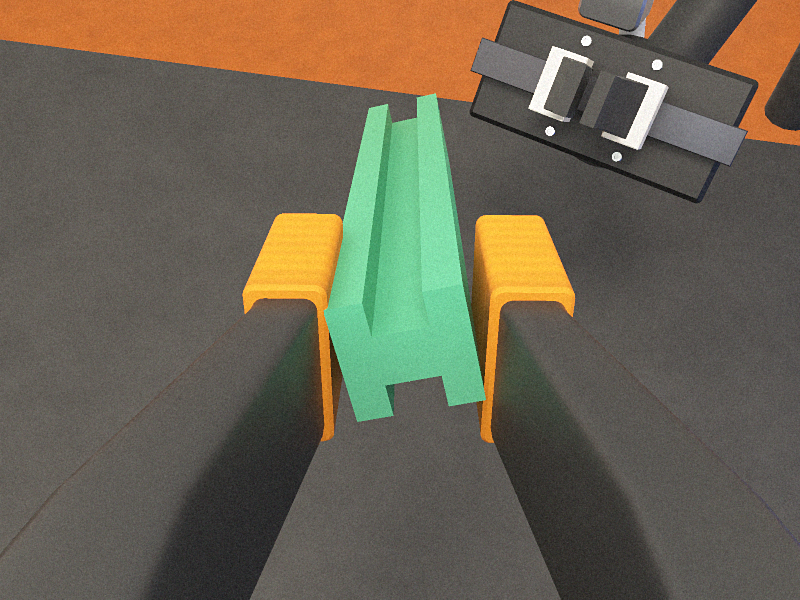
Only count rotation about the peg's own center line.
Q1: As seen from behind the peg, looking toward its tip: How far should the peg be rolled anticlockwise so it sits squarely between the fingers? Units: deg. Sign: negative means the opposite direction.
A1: -13
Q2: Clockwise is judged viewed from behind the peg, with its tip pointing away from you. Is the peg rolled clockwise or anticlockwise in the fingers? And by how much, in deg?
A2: Anticlockwise, 13°
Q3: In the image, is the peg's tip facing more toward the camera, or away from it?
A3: Away
